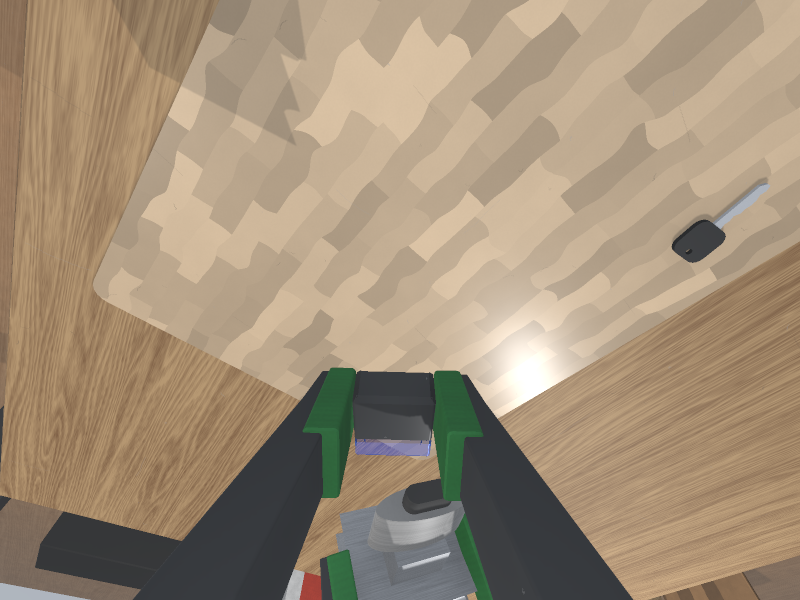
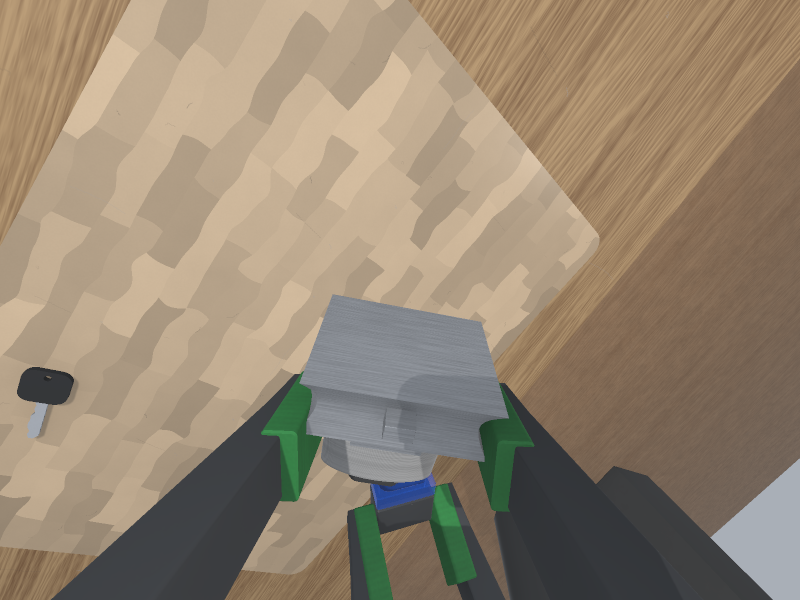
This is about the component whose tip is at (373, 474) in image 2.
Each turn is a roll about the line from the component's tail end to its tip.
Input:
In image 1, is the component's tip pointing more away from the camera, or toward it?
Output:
toward

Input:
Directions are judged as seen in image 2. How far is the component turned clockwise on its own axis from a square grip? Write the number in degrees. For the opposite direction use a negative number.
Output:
0.0

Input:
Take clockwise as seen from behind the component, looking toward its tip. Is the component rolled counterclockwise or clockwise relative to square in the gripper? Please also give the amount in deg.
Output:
0.0 degrees
